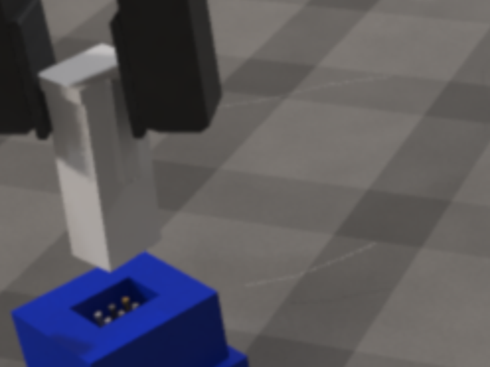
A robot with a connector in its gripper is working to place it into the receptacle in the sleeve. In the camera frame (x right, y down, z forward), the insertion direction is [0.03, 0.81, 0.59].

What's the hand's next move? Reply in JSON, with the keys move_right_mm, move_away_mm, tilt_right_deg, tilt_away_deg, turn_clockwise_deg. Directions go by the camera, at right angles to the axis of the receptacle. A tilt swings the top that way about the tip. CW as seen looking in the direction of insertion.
{"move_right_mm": -2.2, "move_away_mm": 2.4, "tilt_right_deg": -4, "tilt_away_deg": 2, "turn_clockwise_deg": 9}
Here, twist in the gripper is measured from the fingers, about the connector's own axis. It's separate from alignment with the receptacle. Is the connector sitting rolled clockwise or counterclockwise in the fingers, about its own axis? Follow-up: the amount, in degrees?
Clockwise, 31°
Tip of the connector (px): (118, 249)
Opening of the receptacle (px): (114, 301)
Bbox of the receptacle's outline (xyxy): [68, 276, 160, 328]
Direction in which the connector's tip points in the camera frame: [-0.04, 0.80, 0.60]
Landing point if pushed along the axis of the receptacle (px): (131, 307)
